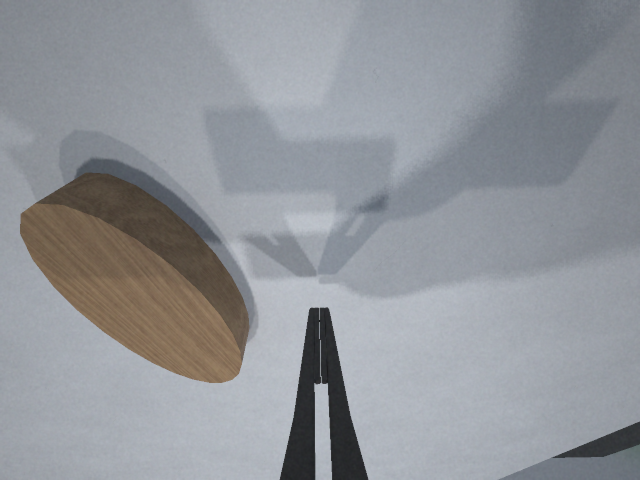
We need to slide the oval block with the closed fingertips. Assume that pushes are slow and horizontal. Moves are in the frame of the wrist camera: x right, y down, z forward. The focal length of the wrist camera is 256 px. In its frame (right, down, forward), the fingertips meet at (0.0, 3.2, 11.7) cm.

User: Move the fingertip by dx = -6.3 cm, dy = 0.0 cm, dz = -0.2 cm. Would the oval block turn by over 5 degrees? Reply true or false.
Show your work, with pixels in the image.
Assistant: The push goes from (319, 309) to (179, 310).
In the image, it goes mostly left.
The center of mass is at (170, 303). Projected to the push's height, it's at (166, 311).
The push's line passes through the center of mass.
Pushing left, through the center of mass, slides it with almost no turn.
Answer: false
